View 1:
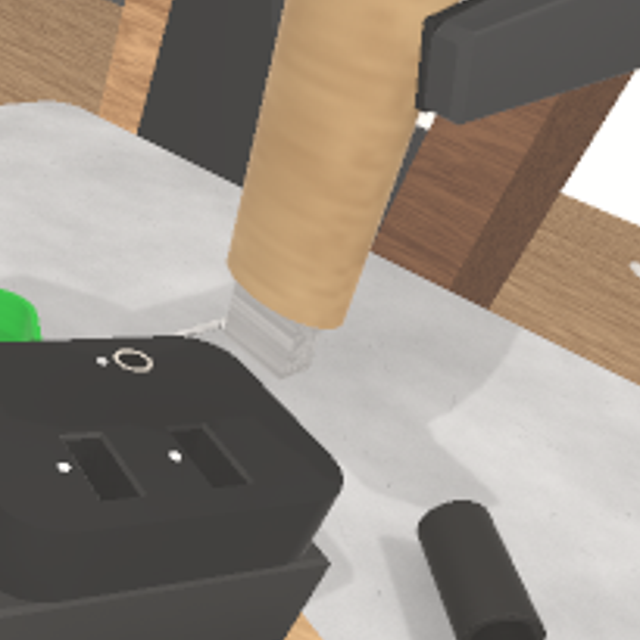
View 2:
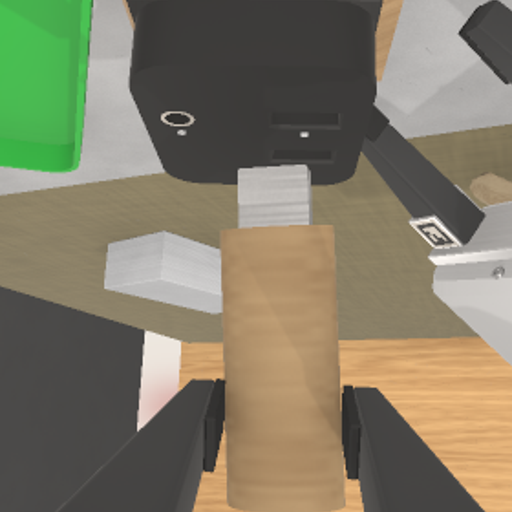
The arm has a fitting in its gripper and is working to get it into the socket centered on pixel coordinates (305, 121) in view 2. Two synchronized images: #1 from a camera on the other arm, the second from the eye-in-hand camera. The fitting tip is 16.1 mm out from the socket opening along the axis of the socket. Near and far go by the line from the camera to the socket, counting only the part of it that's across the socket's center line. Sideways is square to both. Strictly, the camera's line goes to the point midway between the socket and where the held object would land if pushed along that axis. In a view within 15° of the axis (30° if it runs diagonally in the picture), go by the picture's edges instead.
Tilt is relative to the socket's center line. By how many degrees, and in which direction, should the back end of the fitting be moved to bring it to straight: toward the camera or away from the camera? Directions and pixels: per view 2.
12°, toward the camera
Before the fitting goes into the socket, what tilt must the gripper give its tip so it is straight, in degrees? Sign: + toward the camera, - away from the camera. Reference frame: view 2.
-12°
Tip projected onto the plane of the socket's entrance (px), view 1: (231, 427)
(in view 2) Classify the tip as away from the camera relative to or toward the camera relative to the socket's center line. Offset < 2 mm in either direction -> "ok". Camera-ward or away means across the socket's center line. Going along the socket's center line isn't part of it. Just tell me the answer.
Toward
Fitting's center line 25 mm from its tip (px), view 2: (278, 284)
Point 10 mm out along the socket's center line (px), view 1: (228, 407)
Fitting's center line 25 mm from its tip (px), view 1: (303, 219)
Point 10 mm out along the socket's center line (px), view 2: (305, 159)
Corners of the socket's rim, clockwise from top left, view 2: (271, 113), (340, 114), (338, 128), (271, 127)
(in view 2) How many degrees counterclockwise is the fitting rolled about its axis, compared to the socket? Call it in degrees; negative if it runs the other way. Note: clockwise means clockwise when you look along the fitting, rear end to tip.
9
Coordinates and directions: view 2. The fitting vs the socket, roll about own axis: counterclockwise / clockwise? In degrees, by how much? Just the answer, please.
9 deg counterclockwise
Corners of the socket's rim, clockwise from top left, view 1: (170, 428), (203, 425), (250, 481), (215, 485)
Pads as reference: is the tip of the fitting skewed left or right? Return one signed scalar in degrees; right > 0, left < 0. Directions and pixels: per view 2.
-4
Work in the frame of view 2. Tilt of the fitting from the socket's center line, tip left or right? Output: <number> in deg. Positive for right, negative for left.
-3
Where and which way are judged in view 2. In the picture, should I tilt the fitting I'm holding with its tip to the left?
No
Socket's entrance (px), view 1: (209, 453)
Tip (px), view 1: (264, 352)
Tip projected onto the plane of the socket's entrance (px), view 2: (276, 102)
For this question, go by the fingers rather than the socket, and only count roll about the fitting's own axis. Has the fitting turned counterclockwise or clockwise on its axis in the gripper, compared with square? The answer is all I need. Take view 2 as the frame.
Counterclockwise
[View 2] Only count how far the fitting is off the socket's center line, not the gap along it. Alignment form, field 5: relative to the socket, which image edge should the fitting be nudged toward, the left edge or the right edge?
Right edge
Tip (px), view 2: (274, 168)
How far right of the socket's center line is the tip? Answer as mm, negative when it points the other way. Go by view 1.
1.8
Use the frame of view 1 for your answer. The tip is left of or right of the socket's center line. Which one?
Right
